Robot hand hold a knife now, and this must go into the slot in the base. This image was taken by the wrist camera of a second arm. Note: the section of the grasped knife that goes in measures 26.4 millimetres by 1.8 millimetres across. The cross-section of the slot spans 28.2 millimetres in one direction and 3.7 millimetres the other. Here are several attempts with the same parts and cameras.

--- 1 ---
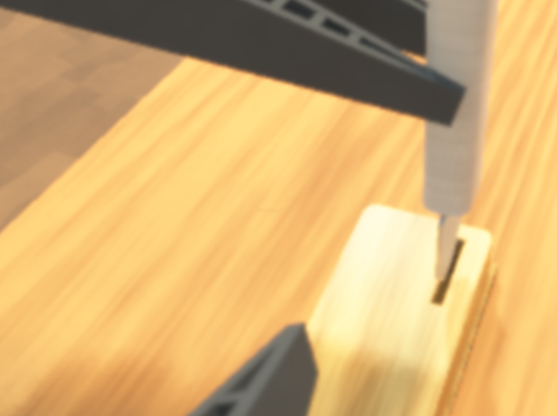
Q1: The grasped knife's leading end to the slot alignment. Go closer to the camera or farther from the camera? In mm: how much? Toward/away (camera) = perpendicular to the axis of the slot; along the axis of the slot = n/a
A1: 4.3 mm farther
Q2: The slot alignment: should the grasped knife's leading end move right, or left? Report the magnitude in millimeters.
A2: 0.7 mm right
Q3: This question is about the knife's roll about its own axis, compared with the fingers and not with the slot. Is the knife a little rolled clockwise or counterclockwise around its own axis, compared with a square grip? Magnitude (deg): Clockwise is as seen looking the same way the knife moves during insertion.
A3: 0.0°

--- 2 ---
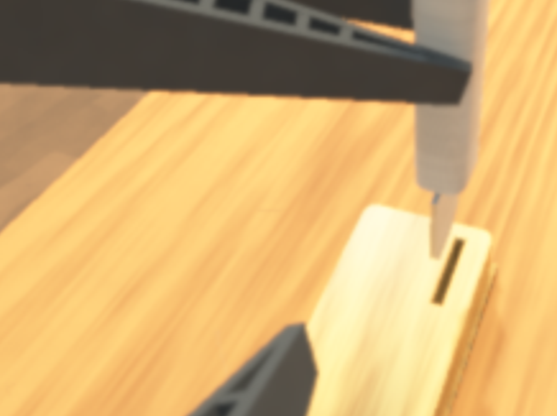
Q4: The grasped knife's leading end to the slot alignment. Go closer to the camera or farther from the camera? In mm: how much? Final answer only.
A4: 4.4 mm farther
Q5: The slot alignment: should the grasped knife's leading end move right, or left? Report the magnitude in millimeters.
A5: 1.5 mm right
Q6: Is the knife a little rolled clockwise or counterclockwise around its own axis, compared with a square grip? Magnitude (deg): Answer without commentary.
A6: 16.9° clockwise
